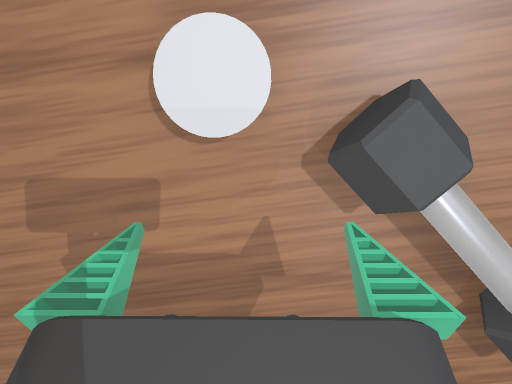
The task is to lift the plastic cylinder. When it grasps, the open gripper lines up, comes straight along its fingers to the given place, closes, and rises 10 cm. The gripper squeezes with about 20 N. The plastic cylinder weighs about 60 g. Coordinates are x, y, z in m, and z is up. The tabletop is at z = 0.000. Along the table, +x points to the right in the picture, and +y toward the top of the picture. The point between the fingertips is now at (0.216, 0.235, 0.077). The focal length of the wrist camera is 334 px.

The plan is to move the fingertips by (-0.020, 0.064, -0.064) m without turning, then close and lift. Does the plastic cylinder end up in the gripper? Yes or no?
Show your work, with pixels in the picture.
Open fingertips: (139, 80) and (290, 78)
Their height above the table: 0.013 m
Way in: clear.
The fingers overlap it by 0.010 m from their tips.
Width at the pads: 0.063 m
Once gripped, the pads press on it head-on.
Weight: about 60 g
Center of mass: (214, 79)
The pads can hold that.
Answer: Yes

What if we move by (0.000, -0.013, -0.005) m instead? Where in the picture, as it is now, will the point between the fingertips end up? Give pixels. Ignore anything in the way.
(244, 250)

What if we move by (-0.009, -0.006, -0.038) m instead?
(230, 212)

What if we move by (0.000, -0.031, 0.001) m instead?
(243, 293)

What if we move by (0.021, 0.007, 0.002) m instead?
(293, 212)

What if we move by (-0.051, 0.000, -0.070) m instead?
(170, 186)

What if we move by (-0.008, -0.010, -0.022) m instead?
(230, 229)

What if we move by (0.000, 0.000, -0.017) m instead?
(245, 213)

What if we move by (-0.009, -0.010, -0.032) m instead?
(229, 223)
